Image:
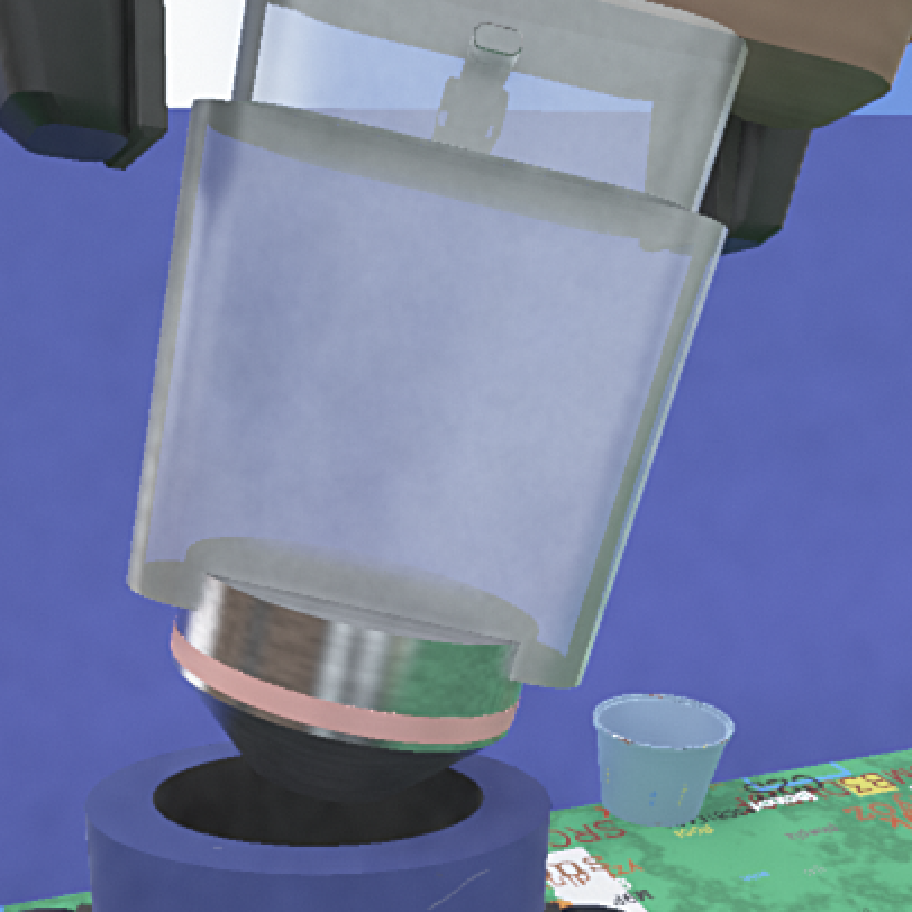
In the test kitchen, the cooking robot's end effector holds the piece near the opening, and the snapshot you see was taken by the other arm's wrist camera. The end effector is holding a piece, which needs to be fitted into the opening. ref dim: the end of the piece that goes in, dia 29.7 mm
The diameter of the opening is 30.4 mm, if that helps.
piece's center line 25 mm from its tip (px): [387, 483]

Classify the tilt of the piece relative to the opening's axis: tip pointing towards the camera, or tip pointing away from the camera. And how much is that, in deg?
6° away

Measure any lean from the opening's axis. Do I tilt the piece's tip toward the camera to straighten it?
Yes.
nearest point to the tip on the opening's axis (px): [317, 760]

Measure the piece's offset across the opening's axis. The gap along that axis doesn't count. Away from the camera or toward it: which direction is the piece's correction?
Away from the camera.

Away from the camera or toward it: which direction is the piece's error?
Toward the camera.
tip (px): [322, 768]
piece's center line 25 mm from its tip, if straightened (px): [321, 474]

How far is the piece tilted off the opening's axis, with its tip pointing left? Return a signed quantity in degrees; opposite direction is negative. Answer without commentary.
12

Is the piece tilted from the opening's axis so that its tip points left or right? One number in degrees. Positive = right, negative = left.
-12
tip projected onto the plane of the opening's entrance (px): [322, 798]
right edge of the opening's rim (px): [481, 790]
